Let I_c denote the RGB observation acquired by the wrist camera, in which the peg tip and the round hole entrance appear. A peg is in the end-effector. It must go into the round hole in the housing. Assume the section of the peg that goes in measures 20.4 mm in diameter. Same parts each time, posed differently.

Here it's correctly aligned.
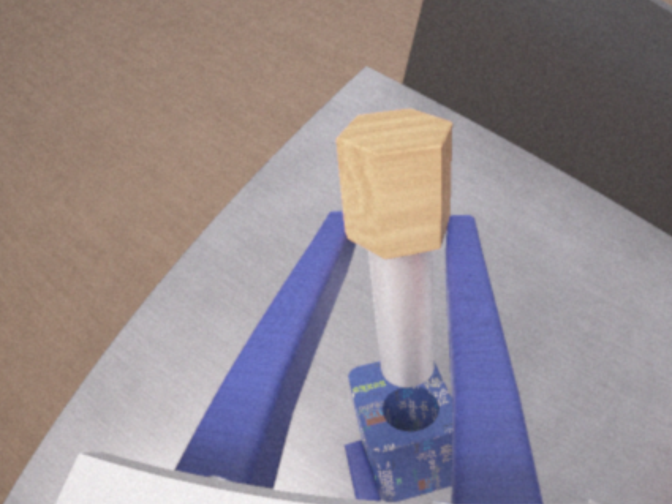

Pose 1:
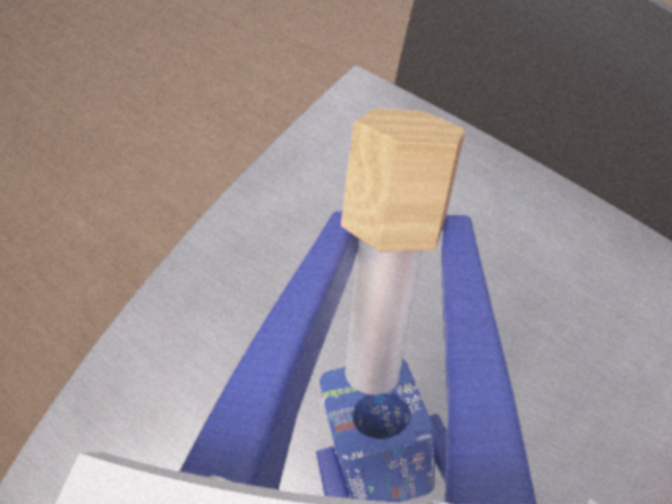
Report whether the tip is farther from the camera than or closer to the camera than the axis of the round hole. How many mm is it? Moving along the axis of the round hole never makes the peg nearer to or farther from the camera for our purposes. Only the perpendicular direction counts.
1.3 mm farther
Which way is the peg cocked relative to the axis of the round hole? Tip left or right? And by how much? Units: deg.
11° left
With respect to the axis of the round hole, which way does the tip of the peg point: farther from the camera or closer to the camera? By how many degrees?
3° closer

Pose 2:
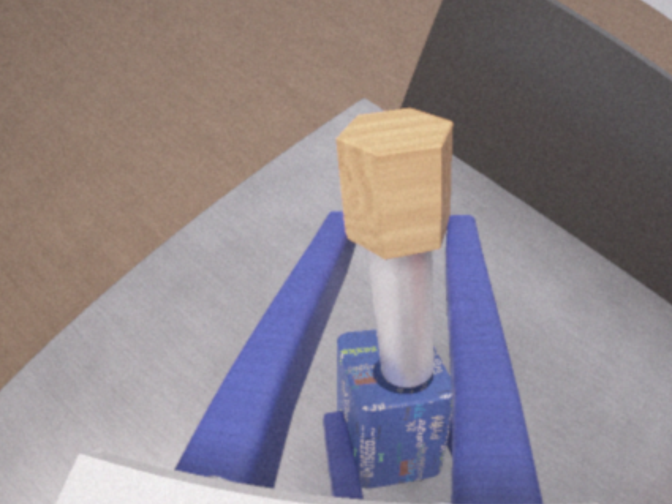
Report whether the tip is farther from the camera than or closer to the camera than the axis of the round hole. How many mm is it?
2.2 mm closer
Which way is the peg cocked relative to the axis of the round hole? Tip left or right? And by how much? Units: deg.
7° right
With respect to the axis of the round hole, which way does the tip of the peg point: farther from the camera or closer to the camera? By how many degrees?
9° farther

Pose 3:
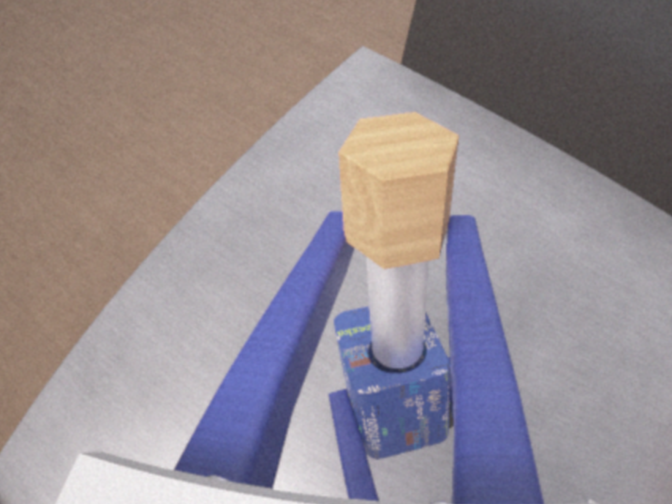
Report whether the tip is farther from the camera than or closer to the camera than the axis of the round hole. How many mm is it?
0.6 mm closer
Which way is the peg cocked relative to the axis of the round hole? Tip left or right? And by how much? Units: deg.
2° left
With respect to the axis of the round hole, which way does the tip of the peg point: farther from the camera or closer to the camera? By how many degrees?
10° farther

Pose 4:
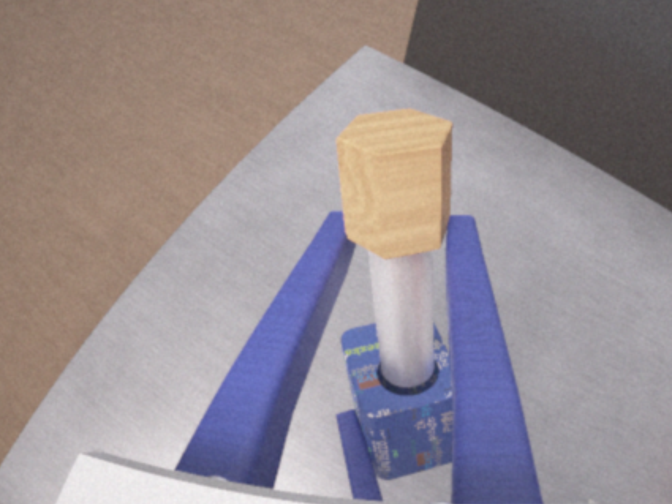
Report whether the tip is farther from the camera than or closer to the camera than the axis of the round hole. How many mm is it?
0.5 mm farther
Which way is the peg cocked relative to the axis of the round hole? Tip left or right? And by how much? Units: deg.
0°
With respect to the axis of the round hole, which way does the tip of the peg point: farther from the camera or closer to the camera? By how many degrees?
0°
